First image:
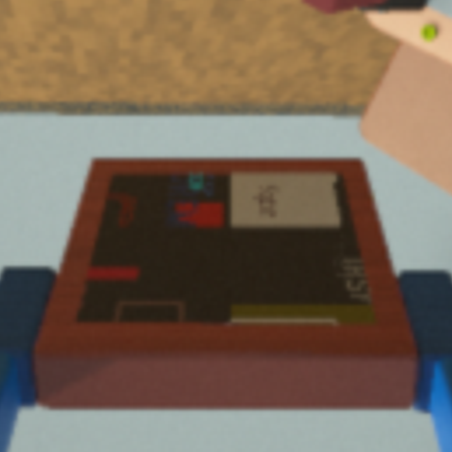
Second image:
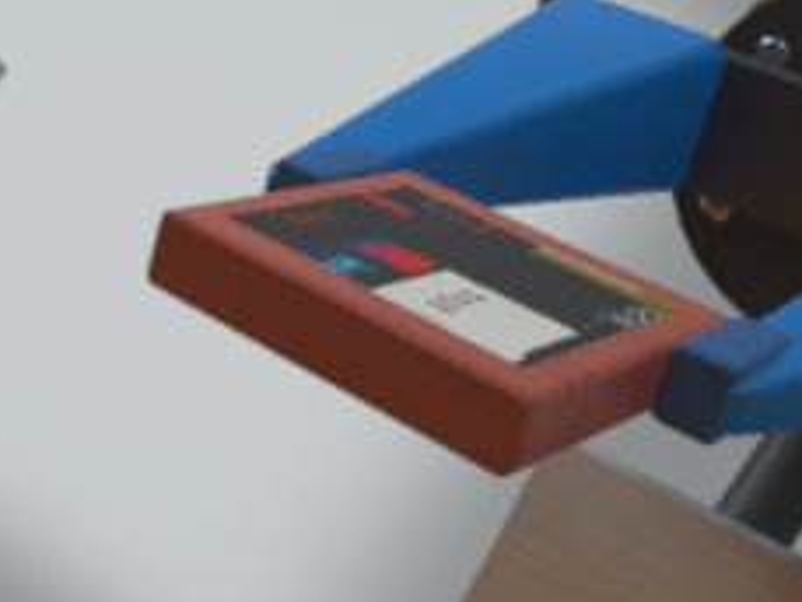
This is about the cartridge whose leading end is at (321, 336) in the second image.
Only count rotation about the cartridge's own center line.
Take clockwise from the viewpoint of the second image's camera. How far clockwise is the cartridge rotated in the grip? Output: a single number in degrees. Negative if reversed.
0.4
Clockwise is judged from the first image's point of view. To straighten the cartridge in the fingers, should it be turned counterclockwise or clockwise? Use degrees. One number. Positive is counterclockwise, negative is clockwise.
-0.4
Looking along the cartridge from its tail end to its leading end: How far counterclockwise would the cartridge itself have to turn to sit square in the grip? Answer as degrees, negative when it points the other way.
-0.4
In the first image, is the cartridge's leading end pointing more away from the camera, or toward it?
away
